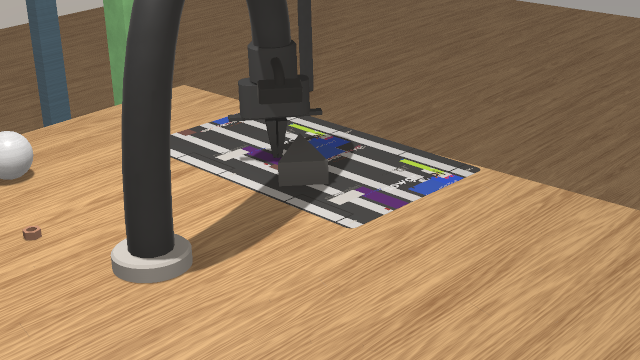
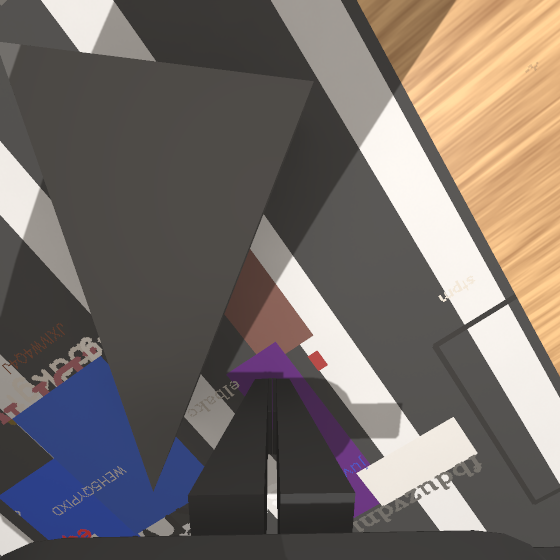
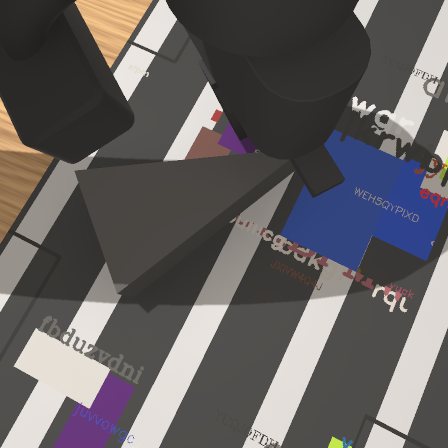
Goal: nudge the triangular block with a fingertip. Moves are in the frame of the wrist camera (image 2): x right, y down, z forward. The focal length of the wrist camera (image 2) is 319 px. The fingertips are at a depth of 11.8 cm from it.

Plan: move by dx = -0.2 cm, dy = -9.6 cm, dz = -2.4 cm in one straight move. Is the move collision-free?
No
